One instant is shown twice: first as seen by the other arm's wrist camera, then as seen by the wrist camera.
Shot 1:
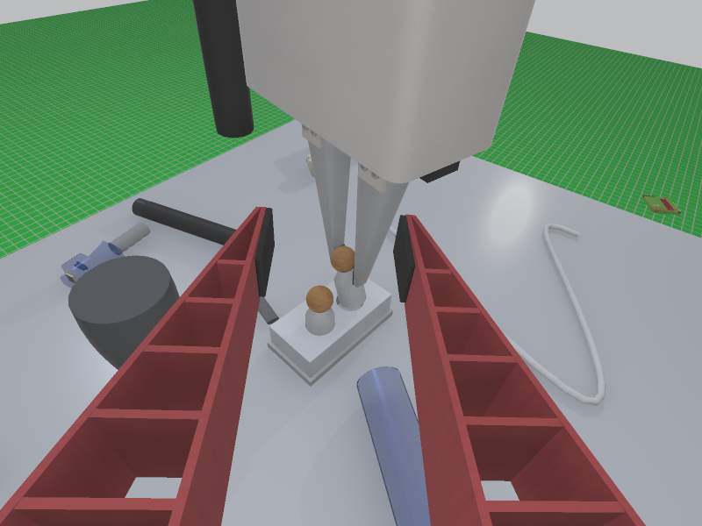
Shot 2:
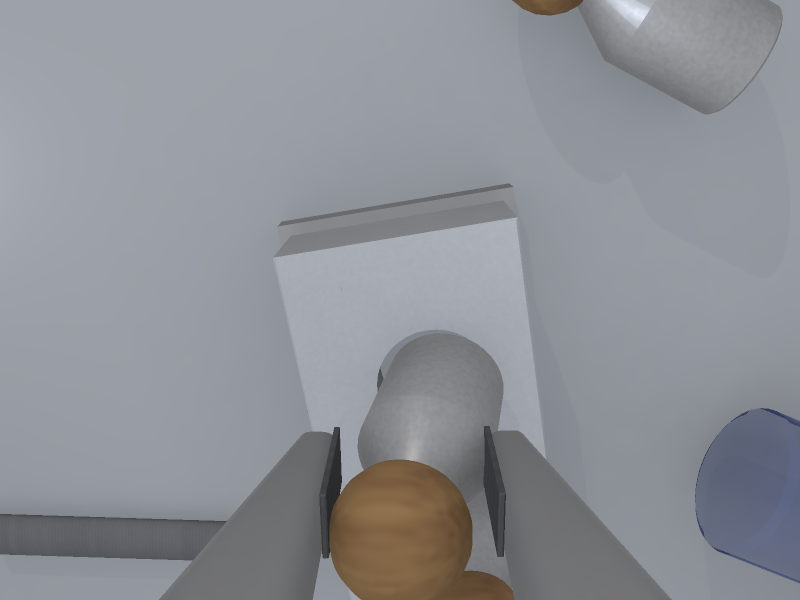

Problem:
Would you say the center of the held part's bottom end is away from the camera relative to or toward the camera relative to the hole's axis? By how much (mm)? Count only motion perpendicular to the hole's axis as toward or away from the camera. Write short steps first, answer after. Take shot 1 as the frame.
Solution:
Shot 1: leading end at (352, 298), hole at (350, 300)
Shot 2: leading end at (445, 384), hole at (435, 384)
Let g be the gap along the axis, d the offset away from shot 1's camera, and s the offset to the right in shot 1
s ≈ 1.7 mm
In shot 1 it looks 1.0 mm out along the axis: 0.66 g + 0.75 d = 1.0
In shot 2 it looks 0.1 mm out along the axis: 0.4 g - 0.66 d - 0.64 s = 0.1
Solving: g = 2.1 mm, d = -0.5 mm
=> toward, 0.5 mm
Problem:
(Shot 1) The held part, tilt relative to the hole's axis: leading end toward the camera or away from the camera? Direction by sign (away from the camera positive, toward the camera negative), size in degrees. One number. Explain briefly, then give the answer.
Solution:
If it were straight, the held part would be seen about 42° from end-on
It's seen about 47° from end-on
Its back end leans 47 - 42 = 5° away from the camera, so its leading end points toward the camera
=> -5
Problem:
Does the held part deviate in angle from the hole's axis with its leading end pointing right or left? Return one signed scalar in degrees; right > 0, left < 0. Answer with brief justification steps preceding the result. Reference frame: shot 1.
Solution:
Leading end at (352, 298)
30 mm back along its center line: (345, 265)
If it were straight, that would be at (355, 267)
The difference has a component of 10.2 px left
At about 1.58 px/mm, that's 10.2 / 1.58 = 6.5 mm
Its back end leans asin(6.5 / 30) = 13° that way, so its leading end points right
=> 13
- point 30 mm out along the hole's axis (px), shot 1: (352, 269)
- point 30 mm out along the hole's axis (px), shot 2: (444, 481)
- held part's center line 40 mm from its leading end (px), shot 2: (391, 564)
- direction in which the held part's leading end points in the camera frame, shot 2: [0.20, -0.39, 0.90]
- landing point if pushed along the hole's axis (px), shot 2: (444, 379)
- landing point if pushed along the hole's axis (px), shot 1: (352, 301)
